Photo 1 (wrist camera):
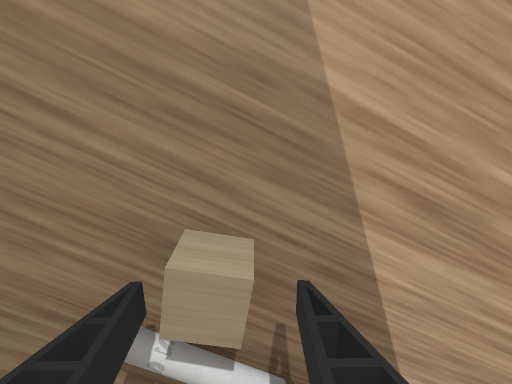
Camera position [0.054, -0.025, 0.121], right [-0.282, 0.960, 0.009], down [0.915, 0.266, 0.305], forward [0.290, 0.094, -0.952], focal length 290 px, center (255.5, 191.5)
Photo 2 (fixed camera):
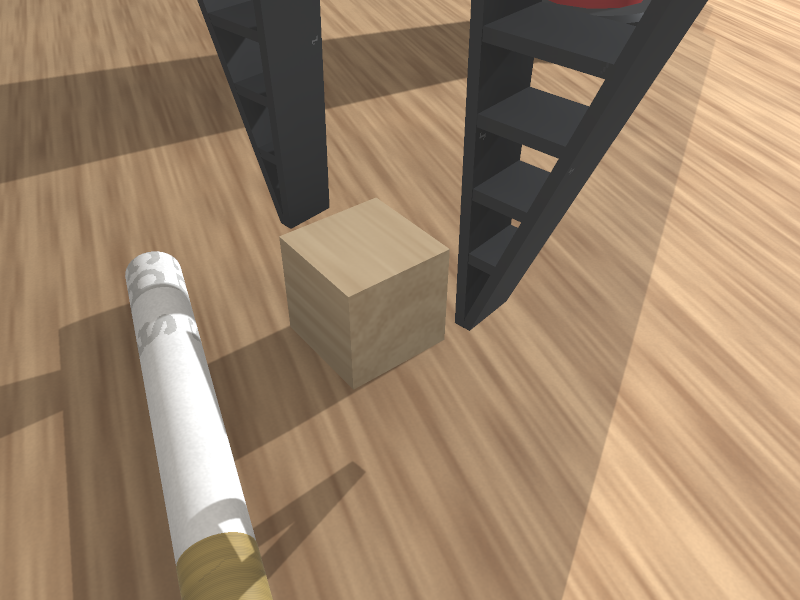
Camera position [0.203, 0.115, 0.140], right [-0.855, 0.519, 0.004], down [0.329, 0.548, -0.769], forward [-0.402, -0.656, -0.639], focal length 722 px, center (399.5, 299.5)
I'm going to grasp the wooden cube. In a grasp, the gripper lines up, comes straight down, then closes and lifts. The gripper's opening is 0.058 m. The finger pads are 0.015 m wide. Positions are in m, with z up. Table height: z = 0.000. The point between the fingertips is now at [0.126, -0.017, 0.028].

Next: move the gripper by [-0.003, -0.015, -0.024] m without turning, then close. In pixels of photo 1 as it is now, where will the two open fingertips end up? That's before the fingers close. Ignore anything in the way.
[132, 250] and [259, 249]

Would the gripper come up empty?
No

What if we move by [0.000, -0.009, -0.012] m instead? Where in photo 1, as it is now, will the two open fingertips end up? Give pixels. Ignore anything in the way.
[134, 274] and [273, 273]

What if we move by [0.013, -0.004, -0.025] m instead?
[150, 283] and [272, 282]

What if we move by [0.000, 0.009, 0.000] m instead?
[168, 303] and [319, 302]

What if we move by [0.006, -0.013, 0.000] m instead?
[108, 302] and [260, 301]

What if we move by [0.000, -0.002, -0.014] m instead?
[151, 274] and [287, 273]
